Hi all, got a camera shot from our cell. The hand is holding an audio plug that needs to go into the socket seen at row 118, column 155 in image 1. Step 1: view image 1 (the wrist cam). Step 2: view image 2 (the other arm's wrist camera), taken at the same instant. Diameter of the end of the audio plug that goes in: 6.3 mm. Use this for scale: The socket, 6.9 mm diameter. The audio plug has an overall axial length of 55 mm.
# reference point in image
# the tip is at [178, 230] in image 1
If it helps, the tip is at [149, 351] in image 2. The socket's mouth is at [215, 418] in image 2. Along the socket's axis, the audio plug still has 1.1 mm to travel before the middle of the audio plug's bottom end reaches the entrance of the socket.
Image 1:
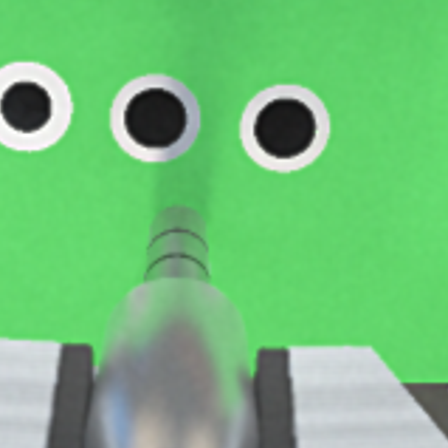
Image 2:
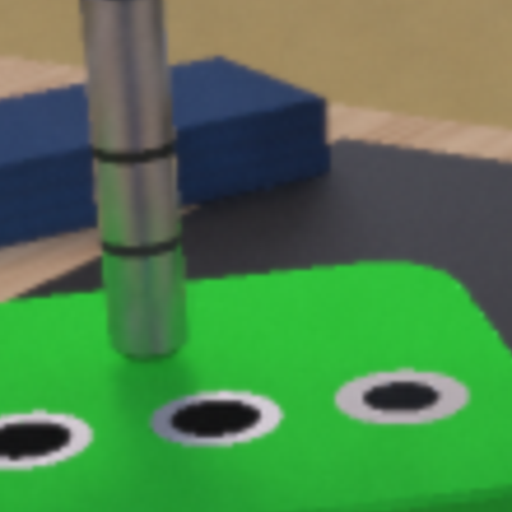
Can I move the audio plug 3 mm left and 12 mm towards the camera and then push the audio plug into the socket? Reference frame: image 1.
Yes. It's already straight, so go ahead.
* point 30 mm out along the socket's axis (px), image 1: [145, 199]
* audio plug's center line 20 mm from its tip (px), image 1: [176, 298]
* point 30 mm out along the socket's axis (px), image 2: [188, 24]
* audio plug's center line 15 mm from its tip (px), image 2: [135, 170]
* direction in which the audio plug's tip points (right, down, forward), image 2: [0.06, 0.93, 0.35]
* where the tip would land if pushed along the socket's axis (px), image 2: [150, 363]
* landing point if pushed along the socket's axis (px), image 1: [178, 227]

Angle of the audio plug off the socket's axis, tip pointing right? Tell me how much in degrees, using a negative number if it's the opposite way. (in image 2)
0
